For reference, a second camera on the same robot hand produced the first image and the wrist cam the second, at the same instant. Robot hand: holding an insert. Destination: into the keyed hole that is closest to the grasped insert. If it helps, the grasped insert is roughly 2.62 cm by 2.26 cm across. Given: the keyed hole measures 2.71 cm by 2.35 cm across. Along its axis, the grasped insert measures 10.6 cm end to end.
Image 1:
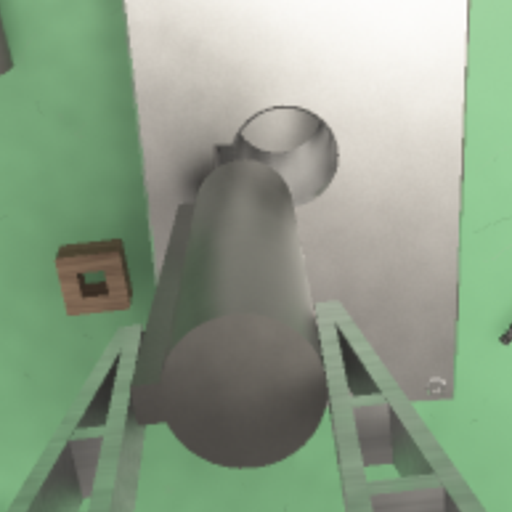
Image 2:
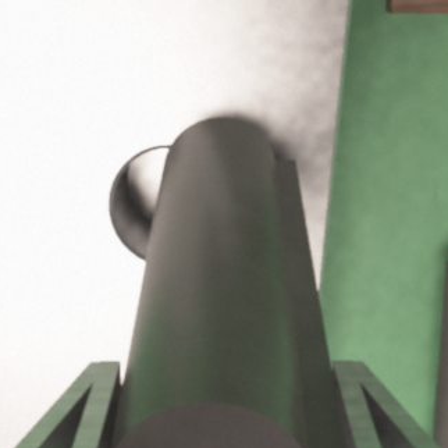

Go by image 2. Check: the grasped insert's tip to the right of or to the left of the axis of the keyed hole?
Right
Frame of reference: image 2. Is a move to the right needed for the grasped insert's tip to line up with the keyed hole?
No
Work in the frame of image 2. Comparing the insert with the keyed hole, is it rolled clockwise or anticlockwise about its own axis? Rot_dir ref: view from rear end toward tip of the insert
Anticlockwise
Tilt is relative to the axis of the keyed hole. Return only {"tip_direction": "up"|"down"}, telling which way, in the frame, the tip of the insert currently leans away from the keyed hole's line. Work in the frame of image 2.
{"tip_direction": "up"}
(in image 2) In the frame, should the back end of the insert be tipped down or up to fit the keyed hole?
up
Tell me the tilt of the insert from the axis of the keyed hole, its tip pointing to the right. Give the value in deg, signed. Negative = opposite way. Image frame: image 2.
0
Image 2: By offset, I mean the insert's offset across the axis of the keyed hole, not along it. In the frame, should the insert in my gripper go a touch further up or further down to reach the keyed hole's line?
down
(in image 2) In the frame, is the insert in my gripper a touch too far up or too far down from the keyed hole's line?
up
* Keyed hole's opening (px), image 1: (284, 158)
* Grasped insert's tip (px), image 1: (244, 208)
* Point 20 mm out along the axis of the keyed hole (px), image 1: (288, 190)
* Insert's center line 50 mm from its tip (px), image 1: (244, 271)
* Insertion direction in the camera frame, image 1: [0.00, -0.48, 0.88]
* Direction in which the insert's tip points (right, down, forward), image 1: [0.01, -0.32, 0.95]
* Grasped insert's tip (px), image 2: (219, 174)
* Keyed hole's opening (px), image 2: (168, 207)
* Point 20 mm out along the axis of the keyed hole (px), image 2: (163, 226)
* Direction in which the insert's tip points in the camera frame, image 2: [0.00, -0.54, 0.84]
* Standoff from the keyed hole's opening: 0.008 m
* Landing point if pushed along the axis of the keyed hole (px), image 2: (219, 168)
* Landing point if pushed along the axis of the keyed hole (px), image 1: (243, 194)
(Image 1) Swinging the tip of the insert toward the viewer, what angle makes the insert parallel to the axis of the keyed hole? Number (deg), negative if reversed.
+10
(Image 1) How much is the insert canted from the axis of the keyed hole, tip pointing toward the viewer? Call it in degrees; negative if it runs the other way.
-10
